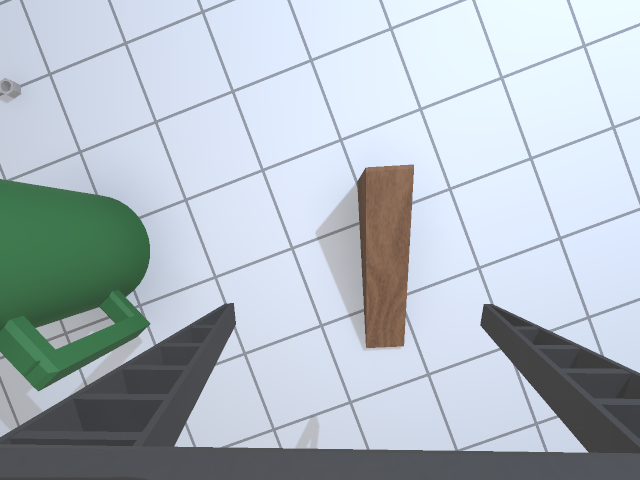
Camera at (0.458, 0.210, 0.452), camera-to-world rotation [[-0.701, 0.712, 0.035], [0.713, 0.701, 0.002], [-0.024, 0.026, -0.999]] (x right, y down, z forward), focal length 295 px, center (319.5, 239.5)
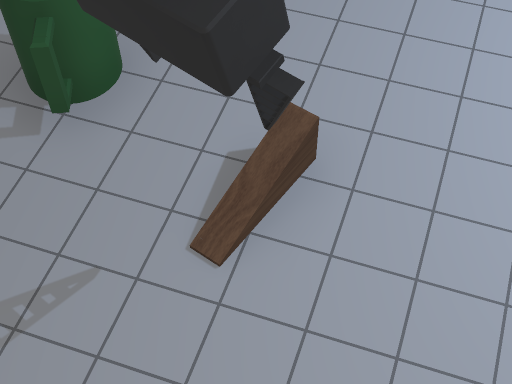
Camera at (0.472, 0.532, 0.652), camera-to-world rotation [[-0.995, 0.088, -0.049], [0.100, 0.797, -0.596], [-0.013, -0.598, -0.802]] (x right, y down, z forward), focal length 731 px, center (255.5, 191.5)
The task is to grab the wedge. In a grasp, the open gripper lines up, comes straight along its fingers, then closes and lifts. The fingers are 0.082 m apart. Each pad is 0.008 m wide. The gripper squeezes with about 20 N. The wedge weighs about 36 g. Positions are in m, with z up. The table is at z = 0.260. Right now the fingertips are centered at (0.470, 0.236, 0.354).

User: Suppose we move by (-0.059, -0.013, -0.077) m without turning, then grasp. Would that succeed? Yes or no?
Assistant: Yes

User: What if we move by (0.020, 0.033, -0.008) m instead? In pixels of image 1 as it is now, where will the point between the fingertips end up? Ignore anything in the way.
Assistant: (381, 411)

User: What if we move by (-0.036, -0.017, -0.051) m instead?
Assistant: (372, 211)
